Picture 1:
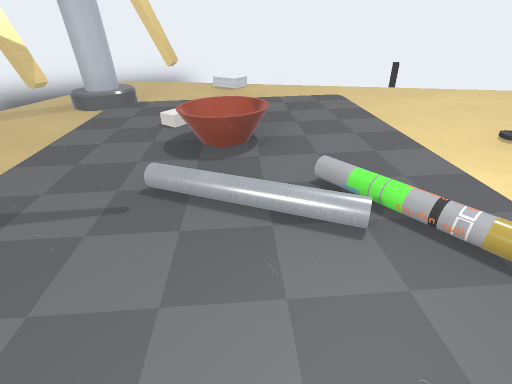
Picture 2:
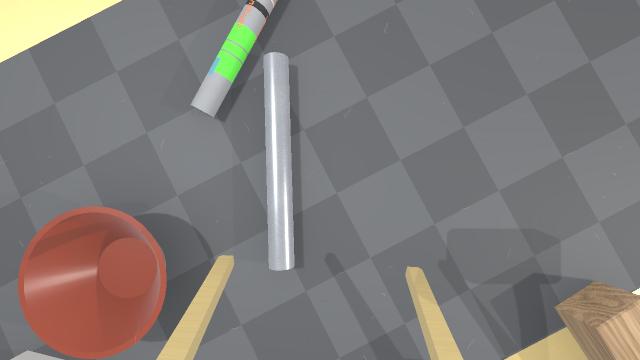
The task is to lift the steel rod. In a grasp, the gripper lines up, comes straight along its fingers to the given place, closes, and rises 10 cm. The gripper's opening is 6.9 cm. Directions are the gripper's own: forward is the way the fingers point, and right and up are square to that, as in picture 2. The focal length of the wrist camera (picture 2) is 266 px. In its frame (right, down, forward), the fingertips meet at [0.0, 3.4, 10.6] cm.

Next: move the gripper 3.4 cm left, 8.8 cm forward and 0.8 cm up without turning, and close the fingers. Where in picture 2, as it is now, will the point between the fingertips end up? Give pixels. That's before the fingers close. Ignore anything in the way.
[276, 156]

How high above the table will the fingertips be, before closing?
0.5 cm

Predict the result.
It's held firmly, and lifts cleanly.

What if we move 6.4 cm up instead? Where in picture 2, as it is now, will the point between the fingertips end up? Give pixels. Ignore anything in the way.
[328, 101]

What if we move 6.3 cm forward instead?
[323, 187]

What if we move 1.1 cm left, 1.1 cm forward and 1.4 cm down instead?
[295, 268]
